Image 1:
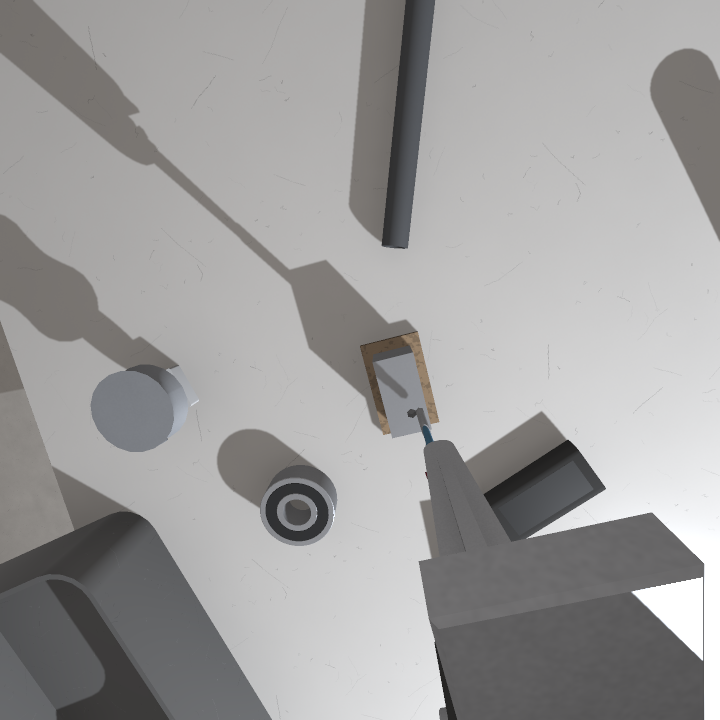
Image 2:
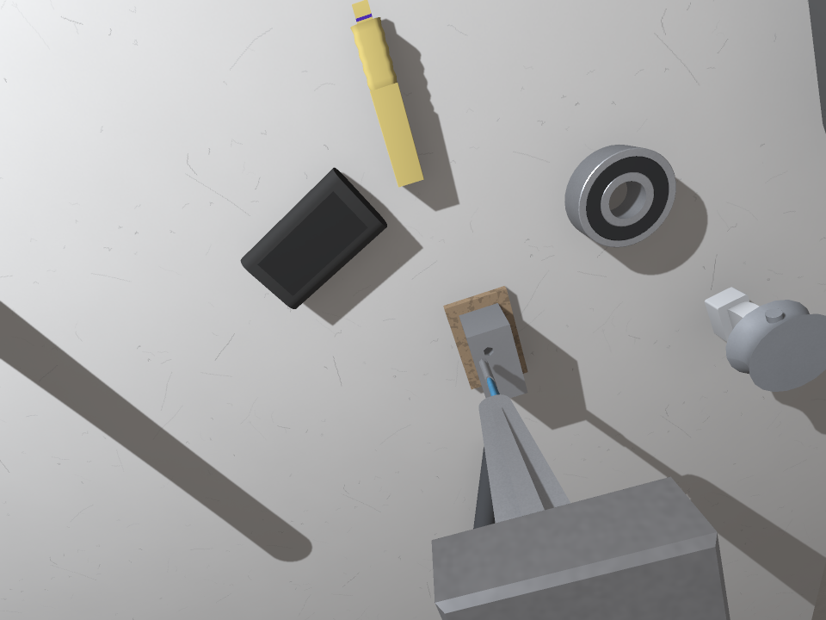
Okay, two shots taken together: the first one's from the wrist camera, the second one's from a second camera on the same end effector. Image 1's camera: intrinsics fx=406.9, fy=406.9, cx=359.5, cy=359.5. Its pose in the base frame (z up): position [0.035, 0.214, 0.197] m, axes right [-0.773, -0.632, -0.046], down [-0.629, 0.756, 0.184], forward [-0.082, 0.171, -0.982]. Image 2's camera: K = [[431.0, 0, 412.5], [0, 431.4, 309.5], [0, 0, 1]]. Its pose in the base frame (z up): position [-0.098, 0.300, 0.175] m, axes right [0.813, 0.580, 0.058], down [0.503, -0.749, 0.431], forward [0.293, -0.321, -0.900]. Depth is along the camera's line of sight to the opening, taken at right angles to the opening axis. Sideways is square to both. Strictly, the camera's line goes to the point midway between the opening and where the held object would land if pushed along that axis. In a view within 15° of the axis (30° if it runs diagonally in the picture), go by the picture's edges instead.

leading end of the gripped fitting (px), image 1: (419, 411)
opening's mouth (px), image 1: (411, 413)
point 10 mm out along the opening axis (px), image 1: (413, 420)
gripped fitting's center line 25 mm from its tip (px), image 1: (429, 440)
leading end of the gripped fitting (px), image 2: (483, 362)
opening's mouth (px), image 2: (488, 351)
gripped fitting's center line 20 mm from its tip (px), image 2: (492, 385)
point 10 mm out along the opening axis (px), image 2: (494, 364)
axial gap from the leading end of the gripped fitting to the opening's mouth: 4.0 mm
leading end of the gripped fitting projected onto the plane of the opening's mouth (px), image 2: (481, 356)
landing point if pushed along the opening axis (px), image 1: (418, 408)
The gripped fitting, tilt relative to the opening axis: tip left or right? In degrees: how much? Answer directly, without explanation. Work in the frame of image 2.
0 deg
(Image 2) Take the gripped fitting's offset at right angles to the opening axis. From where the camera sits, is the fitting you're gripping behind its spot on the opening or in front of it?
Behind
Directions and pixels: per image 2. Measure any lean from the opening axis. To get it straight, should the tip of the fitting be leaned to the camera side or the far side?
Lean it 8° to the camera side.
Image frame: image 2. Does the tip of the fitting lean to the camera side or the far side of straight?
It leans to the far side, by 8°.
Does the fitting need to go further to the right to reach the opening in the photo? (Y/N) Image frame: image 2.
Y
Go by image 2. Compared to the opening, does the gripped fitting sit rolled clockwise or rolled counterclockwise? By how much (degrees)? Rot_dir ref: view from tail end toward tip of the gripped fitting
Can't tell exactly from this view: probably between 10 deg clockwise and 19 deg counterclockwise. I'd look again from closer, or from another side.
